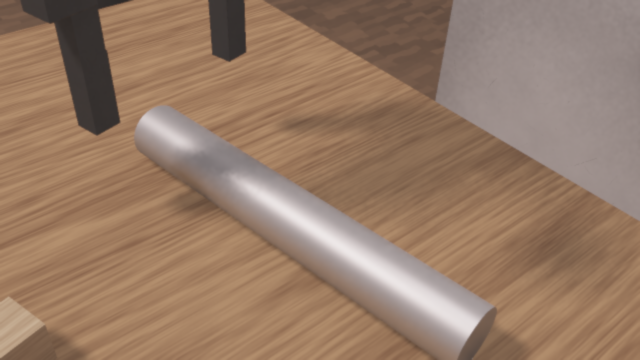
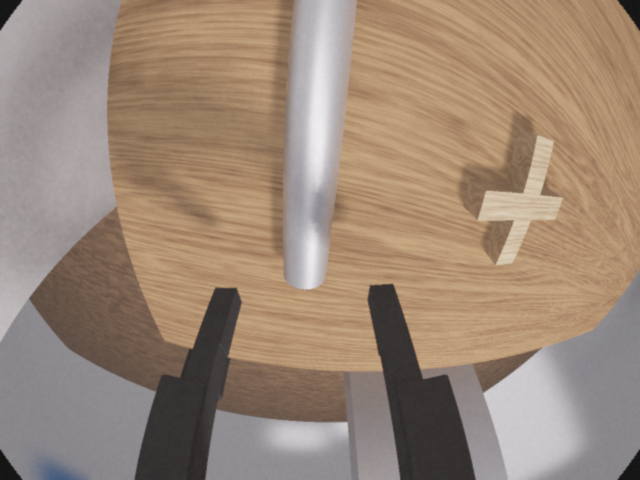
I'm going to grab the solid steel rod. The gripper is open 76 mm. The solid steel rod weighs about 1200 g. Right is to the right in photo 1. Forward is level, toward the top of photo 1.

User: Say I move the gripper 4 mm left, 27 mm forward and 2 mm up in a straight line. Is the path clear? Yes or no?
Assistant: Yes
